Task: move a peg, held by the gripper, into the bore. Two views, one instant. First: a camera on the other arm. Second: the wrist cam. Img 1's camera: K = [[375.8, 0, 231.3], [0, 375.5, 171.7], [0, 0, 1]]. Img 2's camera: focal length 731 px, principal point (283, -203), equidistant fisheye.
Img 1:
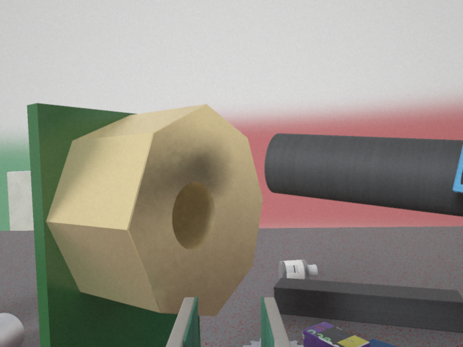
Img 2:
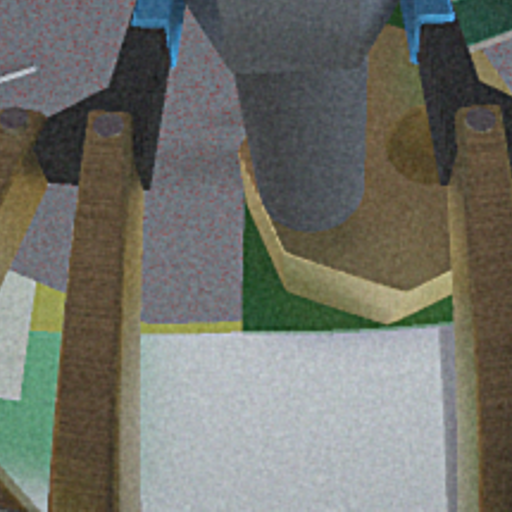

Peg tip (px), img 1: (277, 163)
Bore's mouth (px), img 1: (195, 215)
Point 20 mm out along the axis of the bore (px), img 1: (234, 218)
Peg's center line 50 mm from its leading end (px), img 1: (388, 172)
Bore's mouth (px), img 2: (430, 143)
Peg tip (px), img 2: (311, 185)
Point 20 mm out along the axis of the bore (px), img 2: (440, 115)
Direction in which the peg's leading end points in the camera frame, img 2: [0.07, 0.84, 0.53]
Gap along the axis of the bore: 20.8 mm
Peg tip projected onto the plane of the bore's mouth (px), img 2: (310, 210)
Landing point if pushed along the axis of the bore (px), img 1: (241, 164)
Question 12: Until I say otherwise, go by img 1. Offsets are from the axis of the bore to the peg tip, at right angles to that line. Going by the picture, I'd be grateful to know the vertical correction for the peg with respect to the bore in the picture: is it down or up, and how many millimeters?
Down, 24.1 mm
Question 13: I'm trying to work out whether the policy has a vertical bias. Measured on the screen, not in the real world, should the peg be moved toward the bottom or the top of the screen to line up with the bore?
Bottom
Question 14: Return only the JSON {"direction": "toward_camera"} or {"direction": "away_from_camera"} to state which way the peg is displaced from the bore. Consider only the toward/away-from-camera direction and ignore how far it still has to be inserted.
{"direction": "away_from_camera"}
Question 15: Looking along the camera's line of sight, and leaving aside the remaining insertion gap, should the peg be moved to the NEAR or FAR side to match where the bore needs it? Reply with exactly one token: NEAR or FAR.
NEAR
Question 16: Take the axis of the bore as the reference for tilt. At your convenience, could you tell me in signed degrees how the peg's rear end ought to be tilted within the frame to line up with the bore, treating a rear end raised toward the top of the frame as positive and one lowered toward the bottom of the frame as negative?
+6°
